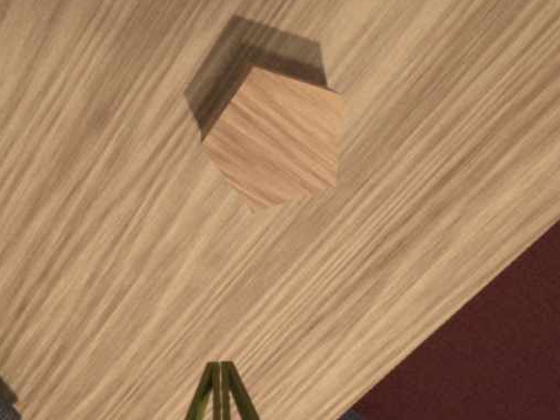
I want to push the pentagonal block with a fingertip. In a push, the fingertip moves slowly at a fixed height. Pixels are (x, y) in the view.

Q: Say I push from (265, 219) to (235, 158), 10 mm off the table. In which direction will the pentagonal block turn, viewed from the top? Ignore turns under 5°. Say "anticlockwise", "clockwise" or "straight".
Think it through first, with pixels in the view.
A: In the view, it goes mostly up.
The center of mass is at (273, 136).
The push's line passes left of the center of mass.
Pushing up, left of the center of mass, turns it clockwise.
Answer: clockwise
